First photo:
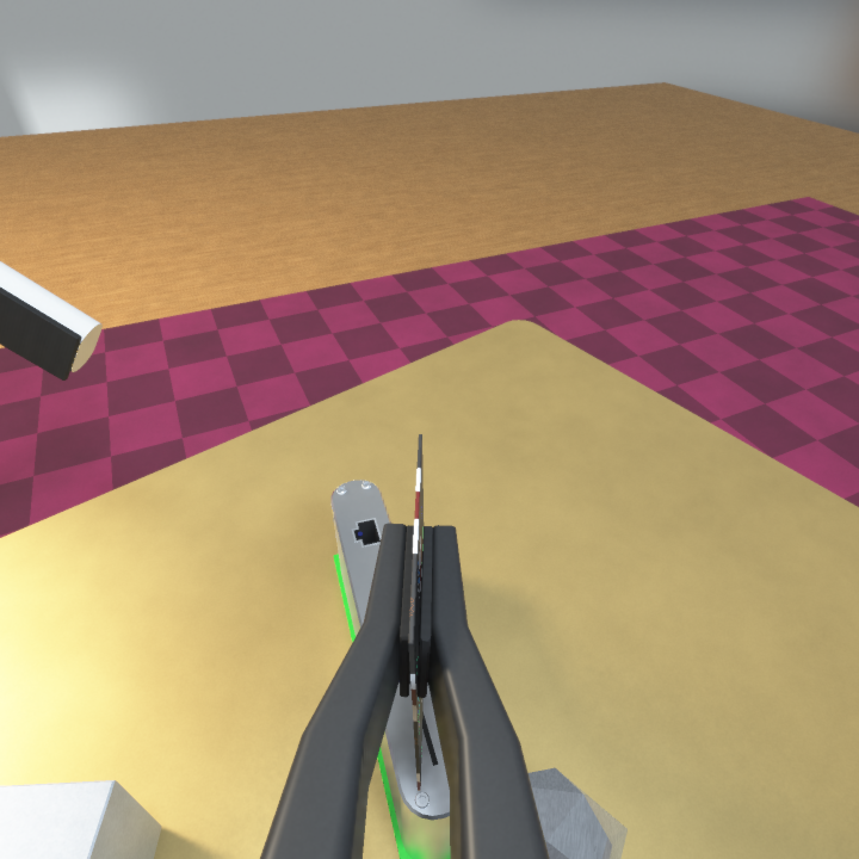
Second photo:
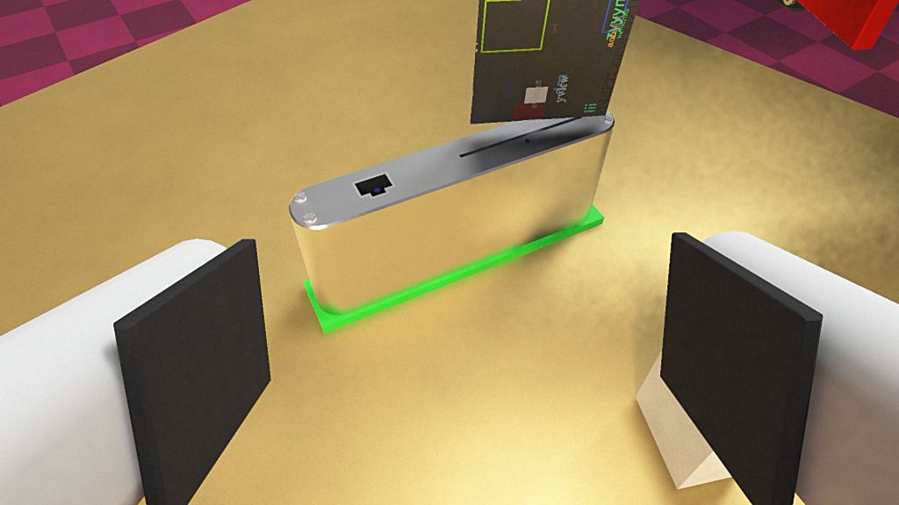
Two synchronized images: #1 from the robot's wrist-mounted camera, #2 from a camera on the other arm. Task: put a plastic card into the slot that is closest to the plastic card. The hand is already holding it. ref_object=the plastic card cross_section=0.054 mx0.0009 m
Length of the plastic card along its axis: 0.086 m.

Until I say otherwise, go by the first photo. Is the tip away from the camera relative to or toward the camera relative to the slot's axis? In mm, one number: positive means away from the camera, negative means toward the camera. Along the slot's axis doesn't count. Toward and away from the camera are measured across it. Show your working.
The first photo: tip at [421, 692], slot at [410, 676]
The second photo: tip at [538, 119], slot at [522, 136]
Let g be the gap along the axis, d the offset away from the first photo's camera, and s the offset to the right in the first photo
s ≈ 3.7 mm
In the first photo it looks -4.6 mm out along the axis: 0.43 g + 0.9 d - 0.02 s = -4.6
In the second photo it looks 6.9 mm out along the axis: 0.78 g - 0.2 d + 0.59 s = 6.9
Solving: g = 4.2 mm, d = -7.1 mm
Answer: -7.1
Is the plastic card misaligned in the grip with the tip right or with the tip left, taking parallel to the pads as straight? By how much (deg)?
right, 2°
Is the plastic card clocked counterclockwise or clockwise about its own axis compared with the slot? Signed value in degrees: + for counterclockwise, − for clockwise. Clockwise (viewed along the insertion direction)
-18
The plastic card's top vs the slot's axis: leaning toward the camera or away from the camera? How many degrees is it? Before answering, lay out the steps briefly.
If it were straight, the plastic card would be seen about 24° from end-on
It's seen about 22° from end-on
Its top leans 24 - 22 = 2° toward the camera, so its tip points away from the camera
Answer: toward, 2°
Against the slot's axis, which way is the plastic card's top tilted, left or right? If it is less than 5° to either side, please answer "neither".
neither
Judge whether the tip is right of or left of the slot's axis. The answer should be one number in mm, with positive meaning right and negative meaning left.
+3.7
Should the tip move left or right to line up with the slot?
left
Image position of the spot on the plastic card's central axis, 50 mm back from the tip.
[419, 609]
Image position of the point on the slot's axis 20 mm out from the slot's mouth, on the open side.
[410, 646]
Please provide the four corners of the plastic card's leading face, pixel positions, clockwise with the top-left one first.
[422, 617], [425, 617], [420, 785], [417, 785]
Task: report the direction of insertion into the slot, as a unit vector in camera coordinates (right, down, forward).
[-0.02, 0.75, 0.66]
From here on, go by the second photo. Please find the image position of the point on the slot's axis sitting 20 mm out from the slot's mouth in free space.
[527, 92]
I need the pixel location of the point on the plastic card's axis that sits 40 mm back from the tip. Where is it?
[556, 23]
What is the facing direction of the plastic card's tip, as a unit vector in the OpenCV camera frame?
[-0.03, 0.63, 0.78]
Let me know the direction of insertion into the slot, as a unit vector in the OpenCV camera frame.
[0.00, 0.64, 0.77]
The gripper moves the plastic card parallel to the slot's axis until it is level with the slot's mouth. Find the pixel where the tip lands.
[537, 128]
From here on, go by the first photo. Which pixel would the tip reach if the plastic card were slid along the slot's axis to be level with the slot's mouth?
[421, 698]
